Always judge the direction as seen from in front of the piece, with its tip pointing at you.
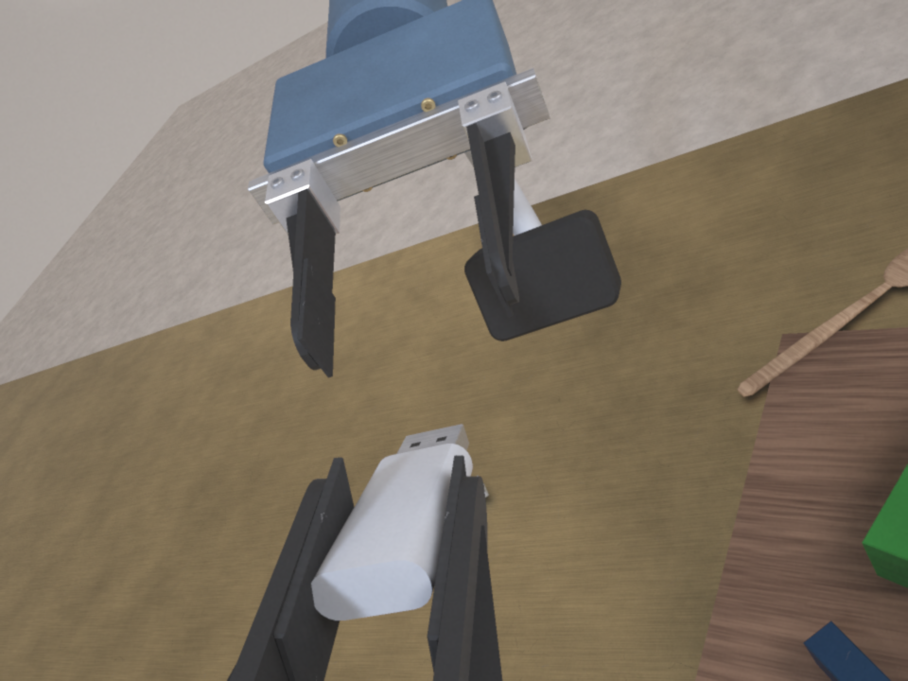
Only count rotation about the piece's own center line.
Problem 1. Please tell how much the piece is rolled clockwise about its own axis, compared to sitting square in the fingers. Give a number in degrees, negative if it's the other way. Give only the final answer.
12.7
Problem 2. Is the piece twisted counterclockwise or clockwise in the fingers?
clockwise
